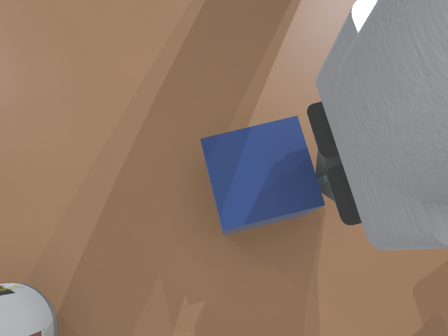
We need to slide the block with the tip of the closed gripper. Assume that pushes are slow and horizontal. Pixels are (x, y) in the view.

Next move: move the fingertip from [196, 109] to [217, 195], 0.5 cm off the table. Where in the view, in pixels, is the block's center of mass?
[257, 180]

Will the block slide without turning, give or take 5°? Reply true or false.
false
